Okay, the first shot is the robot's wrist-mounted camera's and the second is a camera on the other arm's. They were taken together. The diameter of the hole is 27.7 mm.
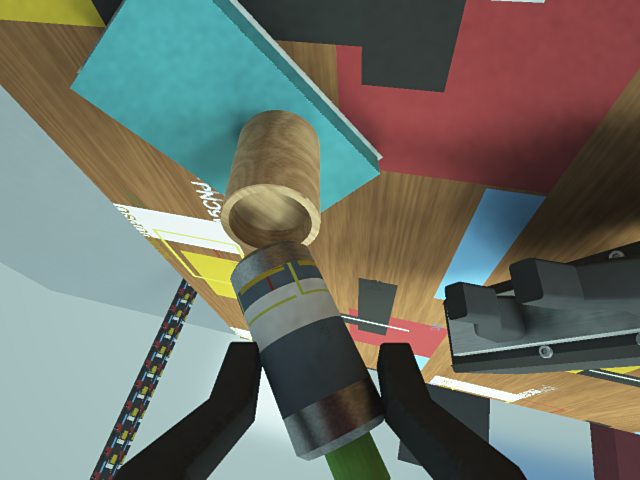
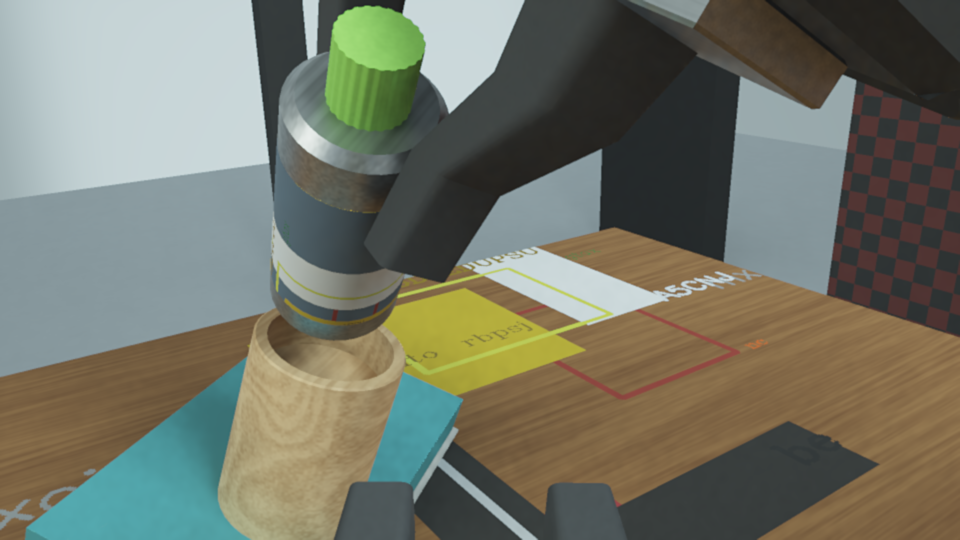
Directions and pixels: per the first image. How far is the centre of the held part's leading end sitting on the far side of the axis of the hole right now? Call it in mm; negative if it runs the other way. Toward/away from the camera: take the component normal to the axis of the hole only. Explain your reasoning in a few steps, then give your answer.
The first image: leading end at [268, 260], hole at [270, 223]
The second image: leading end at [334, 289], hole at [332, 342]
Let g be the gap along the axis, d the offset away from the first image's camera, and s the offset to the right in the first image
s ≈ 0.6 mm
In the first image it looks 11.6 mm out along the axis: 0.71 g + 0.7 d = 11.6
In the second image it looks 10.6 mm out along the axis: 0.85 g - 0.17 d - 0.5 s = 10.6
Solving: g = 13.4 mm, d = 3.0 mm
Final answer: 3.0
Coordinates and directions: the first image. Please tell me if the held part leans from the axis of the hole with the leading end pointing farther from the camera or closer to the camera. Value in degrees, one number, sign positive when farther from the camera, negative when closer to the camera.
-13
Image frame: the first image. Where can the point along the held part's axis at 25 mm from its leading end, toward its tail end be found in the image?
[299, 333]
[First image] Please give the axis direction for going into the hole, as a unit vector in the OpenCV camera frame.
[0.00, -0.74, 0.67]
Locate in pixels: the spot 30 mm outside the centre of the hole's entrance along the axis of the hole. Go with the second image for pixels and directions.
[365, 219]
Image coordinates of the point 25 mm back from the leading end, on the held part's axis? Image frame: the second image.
[347, 218]
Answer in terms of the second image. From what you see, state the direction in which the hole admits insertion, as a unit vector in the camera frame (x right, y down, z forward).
[-0.30, 0.86, 0.41]
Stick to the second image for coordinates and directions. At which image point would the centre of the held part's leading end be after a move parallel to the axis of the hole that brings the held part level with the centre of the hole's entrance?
[319, 343]
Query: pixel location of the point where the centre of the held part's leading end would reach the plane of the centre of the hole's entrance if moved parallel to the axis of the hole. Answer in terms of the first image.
[271, 229]
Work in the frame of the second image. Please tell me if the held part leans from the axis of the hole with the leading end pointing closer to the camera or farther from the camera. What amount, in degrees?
30° farther
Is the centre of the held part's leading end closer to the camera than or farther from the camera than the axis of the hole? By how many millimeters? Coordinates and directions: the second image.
1.5 mm closer
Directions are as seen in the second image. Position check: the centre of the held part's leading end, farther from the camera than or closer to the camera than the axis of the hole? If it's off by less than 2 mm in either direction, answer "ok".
ok
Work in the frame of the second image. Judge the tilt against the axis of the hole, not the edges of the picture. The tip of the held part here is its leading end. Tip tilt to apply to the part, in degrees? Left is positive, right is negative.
+2°
